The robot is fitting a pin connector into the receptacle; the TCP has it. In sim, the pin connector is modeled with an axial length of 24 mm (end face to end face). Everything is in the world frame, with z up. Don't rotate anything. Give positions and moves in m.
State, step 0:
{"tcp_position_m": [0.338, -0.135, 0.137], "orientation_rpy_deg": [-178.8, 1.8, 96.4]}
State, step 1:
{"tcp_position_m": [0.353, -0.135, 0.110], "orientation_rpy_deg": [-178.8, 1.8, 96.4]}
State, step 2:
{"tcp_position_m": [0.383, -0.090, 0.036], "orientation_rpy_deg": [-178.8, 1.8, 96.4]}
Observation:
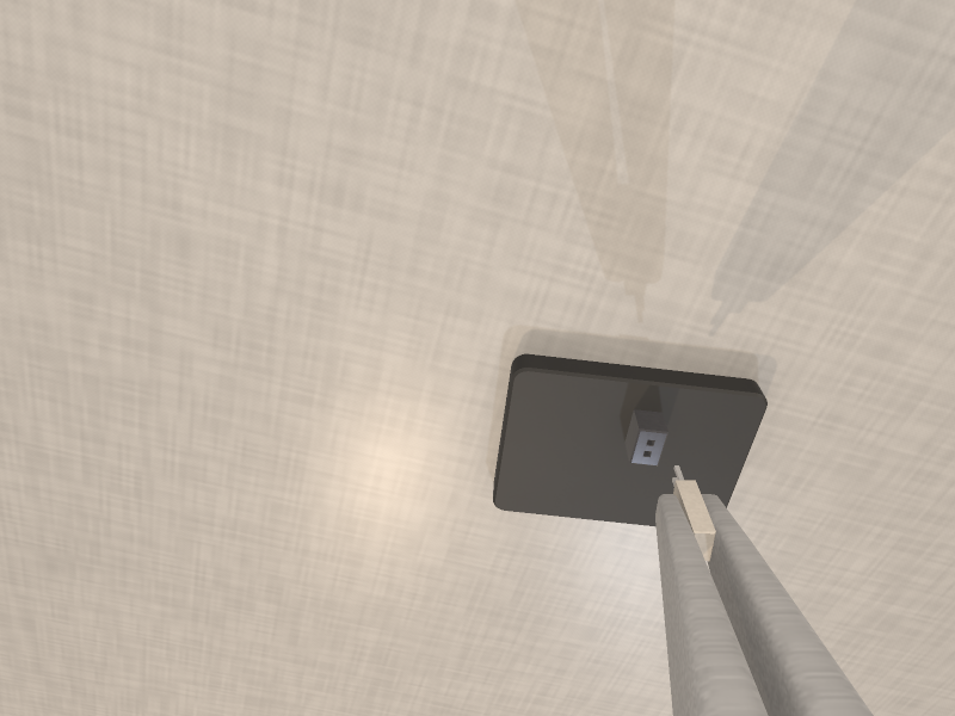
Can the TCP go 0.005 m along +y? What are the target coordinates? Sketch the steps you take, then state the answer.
Now at [0.383, -0.090, 0.036]
Move by [0.000, 0.005, 0.000]
x: 0.383 + 0.000 = 0.383
y: -0.090 + 0.005 = -0.085
z: 0.036 + 0.000 = 0.036
So: [0.383, -0.085, 0.036]
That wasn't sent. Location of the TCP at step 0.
[0.338, -0.135, 0.137]
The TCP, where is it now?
[0.383, -0.090, 0.036]
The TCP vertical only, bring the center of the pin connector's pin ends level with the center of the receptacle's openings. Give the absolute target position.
[0.383, -0.090, 0.026]
